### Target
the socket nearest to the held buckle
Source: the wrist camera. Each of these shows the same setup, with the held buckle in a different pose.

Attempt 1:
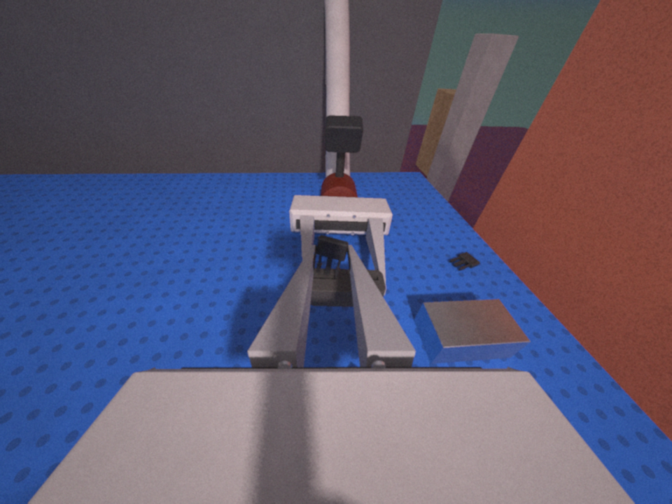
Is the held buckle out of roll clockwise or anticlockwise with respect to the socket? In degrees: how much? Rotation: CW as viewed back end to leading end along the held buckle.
clockwise, 16°

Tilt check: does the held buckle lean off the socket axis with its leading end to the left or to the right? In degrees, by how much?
left, 6°

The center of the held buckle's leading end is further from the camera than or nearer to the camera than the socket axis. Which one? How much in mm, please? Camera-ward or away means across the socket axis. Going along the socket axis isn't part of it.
further, 1.1 mm

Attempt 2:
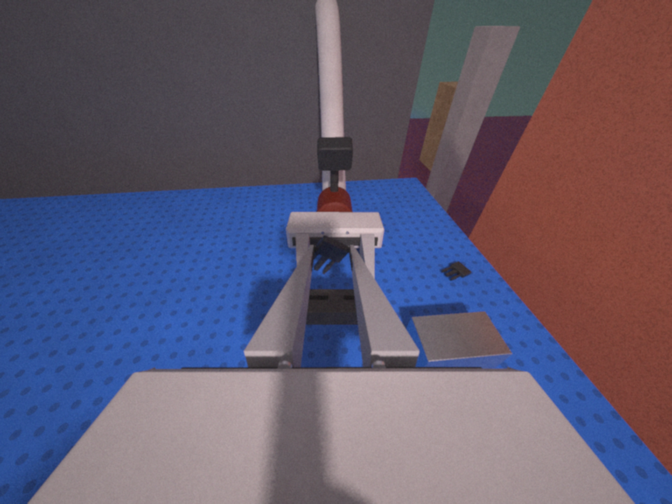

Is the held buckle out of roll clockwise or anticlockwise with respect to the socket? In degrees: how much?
0°

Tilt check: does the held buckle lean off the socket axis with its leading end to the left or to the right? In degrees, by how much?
left, 32°

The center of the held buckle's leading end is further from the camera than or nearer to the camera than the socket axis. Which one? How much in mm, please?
further, 7.9 mm

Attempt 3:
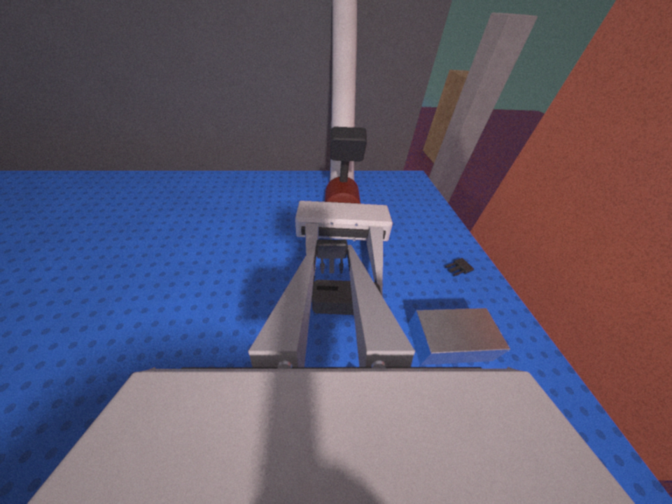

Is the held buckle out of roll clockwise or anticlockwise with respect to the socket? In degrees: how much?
anticlockwise, 1°

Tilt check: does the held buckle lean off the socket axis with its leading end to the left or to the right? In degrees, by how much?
right, 3°

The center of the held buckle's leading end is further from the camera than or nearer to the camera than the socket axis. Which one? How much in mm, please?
nearer, 1.0 mm

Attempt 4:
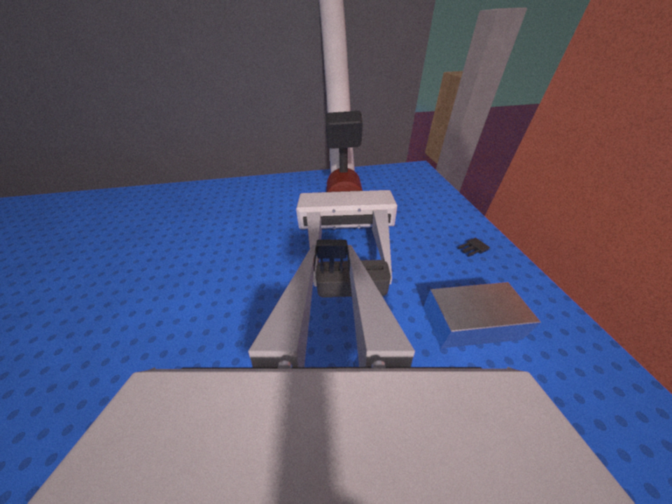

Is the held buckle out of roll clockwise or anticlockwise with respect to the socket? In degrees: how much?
0°

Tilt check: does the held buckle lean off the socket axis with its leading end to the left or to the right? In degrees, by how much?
left, 2°

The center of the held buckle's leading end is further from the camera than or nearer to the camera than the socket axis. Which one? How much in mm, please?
nearer, 6.1 mm

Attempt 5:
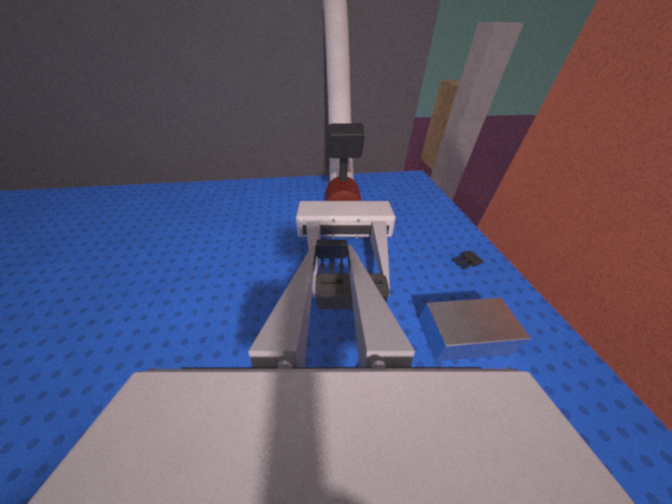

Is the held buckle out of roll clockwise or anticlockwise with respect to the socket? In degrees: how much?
0°

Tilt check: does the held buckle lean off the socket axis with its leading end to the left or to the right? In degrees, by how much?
0°

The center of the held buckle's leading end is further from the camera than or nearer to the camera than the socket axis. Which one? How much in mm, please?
0.0 mm

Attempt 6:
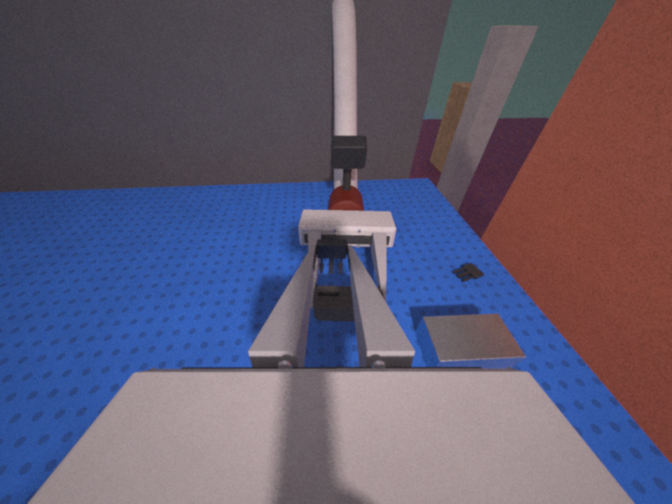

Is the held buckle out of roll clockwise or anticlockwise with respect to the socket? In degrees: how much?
anticlockwise, 2°

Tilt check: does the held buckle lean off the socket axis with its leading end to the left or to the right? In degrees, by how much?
left, 2°

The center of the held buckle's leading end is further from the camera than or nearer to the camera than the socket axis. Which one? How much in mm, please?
further, 4.3 mm

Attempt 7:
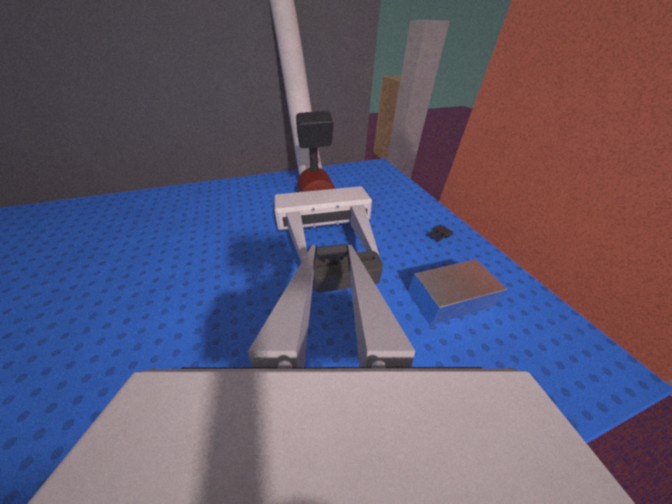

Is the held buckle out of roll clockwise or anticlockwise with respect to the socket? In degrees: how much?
clockwise, 5°

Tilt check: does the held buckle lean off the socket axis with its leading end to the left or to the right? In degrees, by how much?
right, 3°

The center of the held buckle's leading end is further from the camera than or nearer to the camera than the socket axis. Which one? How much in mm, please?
further, 1.3 mm

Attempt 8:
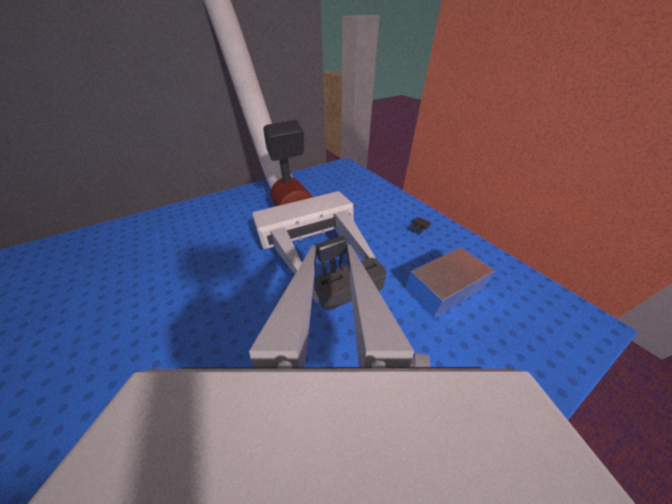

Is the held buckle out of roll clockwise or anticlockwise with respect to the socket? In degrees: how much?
anticlockwise, 2°

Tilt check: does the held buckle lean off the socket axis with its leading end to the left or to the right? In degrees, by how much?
right, 1°

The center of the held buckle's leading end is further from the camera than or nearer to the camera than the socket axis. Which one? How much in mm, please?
further, 0.8 mm
